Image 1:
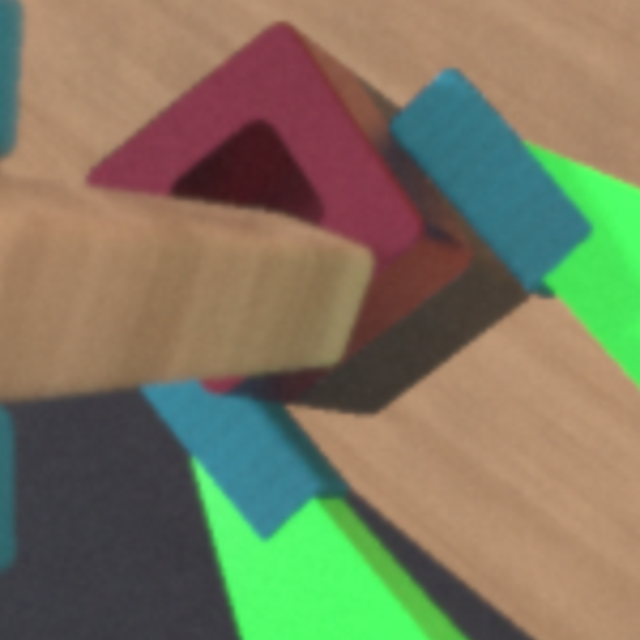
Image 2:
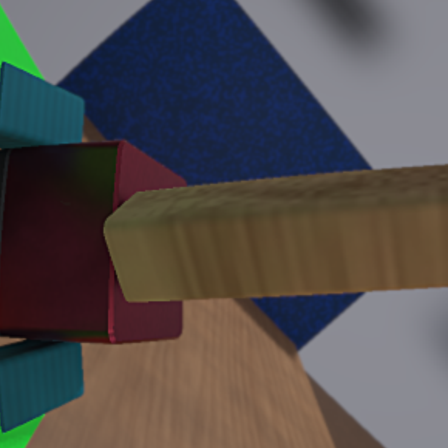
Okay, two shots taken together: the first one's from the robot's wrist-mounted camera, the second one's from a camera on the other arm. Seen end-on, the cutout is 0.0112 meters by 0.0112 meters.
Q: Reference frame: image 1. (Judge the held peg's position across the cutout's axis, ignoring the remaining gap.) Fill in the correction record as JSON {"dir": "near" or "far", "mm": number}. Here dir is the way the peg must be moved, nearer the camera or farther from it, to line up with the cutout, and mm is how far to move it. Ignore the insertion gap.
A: {"dir": "far", "mm": 8.0}
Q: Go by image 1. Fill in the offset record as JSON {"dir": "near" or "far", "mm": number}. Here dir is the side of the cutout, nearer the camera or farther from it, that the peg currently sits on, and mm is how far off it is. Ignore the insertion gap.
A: {"dir": "near", "mm": 8.0}
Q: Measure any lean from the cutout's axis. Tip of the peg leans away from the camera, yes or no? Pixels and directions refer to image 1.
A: Yes
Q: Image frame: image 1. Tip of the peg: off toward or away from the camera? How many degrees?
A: Away, 3°
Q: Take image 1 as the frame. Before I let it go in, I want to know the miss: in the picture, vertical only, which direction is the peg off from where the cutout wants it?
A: Down
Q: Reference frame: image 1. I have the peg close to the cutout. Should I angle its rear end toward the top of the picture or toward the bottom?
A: Top
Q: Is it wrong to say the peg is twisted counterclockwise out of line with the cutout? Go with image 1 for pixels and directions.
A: No
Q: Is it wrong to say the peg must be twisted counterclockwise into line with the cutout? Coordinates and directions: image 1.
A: Yes
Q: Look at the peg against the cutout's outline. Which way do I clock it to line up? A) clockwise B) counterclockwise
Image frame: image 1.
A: A
